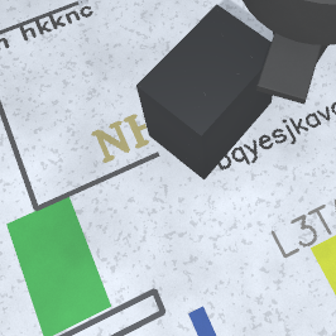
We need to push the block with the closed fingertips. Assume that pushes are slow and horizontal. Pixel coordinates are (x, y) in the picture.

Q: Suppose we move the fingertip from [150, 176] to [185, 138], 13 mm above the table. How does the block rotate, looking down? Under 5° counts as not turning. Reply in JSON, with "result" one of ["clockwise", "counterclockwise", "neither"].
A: {"result": "neither"}
